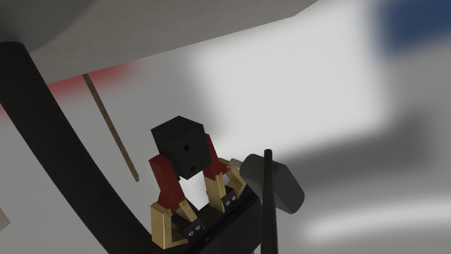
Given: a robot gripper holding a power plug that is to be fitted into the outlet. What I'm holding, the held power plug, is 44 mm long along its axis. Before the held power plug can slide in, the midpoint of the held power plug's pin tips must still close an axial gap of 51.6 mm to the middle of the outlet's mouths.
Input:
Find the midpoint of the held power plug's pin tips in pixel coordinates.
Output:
[239, 170]
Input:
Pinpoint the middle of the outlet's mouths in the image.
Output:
[190, 158]
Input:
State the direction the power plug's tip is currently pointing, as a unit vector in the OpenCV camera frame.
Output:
[-0.71, -0.31, 0.63]
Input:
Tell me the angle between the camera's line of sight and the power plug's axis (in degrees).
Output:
44 degrees
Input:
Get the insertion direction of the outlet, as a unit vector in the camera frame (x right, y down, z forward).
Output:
[-0.77, -0.36, 0.53]
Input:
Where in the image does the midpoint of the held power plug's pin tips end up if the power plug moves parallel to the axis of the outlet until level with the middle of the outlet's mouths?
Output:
[189, 147]
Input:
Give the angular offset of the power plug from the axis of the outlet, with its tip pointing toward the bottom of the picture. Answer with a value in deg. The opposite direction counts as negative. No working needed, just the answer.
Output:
1
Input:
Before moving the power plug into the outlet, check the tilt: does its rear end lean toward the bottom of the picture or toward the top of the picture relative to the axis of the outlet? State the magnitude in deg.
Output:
Up, 1 degree
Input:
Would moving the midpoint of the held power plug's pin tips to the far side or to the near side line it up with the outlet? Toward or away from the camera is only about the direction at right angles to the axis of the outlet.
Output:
Far side
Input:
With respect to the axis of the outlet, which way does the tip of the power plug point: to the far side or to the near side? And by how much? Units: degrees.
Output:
Far side, 7 degrees
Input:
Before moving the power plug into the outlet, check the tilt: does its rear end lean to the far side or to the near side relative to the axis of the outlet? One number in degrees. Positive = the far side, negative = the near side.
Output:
-7
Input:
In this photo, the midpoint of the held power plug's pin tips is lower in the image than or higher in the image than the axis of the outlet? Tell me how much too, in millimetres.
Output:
Higher, 7.2 mm
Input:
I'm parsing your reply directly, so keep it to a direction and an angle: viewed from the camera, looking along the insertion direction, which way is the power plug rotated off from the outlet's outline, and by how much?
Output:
counterclockwise 24°
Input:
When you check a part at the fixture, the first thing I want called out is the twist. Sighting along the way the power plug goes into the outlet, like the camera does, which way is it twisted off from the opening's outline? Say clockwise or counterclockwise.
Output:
counterclockwise
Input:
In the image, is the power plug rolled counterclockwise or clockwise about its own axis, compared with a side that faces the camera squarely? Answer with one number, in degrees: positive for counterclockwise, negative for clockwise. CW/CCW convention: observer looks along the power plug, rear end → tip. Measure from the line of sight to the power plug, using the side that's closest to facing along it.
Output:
-19
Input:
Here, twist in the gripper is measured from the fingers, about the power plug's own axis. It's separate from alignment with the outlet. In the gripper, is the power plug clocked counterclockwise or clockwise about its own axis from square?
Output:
Counterclockwise
